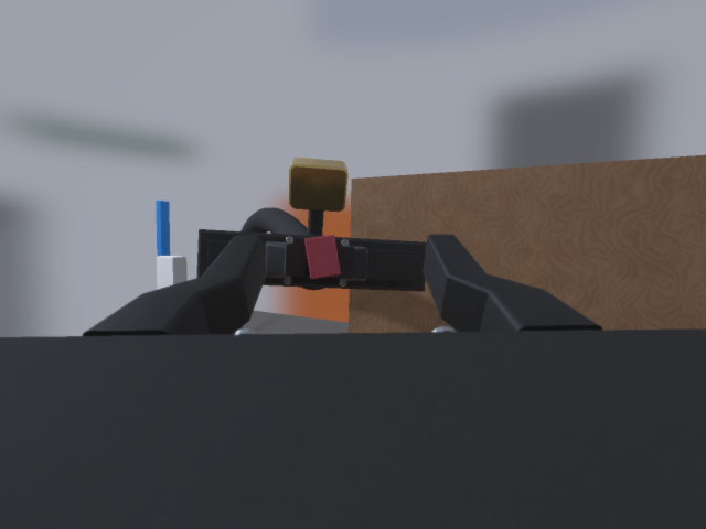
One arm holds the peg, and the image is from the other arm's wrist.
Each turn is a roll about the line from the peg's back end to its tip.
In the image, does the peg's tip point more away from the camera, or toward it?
Toward
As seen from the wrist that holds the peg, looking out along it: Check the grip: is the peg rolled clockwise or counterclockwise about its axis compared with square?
Clockwise
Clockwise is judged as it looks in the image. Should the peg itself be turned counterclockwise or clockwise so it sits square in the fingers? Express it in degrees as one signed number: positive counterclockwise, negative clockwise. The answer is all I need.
-12
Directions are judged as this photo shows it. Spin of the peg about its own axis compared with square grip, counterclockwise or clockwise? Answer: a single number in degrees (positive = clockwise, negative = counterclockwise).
-12
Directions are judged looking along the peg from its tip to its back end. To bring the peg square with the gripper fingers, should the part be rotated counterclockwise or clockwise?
Clockwise
